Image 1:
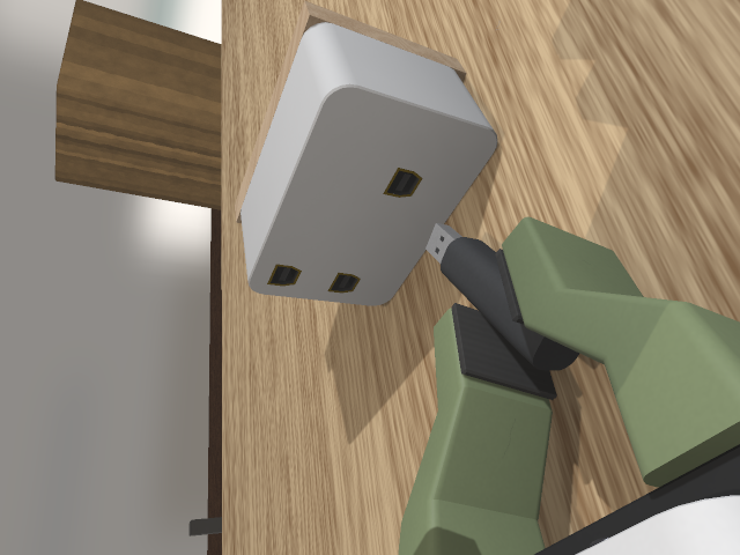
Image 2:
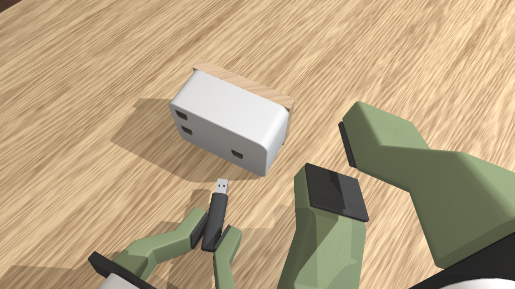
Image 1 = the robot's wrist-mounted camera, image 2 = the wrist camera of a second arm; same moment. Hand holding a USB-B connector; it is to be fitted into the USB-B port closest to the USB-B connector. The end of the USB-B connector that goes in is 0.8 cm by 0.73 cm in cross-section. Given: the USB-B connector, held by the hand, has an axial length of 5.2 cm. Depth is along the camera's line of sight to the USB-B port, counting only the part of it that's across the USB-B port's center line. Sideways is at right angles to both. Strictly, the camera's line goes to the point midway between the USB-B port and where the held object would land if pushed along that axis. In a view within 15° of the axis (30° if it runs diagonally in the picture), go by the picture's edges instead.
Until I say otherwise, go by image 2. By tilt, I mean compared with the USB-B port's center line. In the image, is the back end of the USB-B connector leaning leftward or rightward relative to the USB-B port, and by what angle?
Rightward, 19°
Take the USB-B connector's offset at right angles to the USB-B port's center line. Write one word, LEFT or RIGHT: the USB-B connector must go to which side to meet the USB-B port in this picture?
LEFT
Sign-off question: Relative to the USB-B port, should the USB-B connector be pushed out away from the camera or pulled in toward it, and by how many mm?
In toward the camera, 5.2 mm
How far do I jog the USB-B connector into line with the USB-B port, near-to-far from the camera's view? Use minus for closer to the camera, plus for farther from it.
-5.2 mm
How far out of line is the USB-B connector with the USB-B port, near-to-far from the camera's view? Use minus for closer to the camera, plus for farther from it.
+5.2 mm
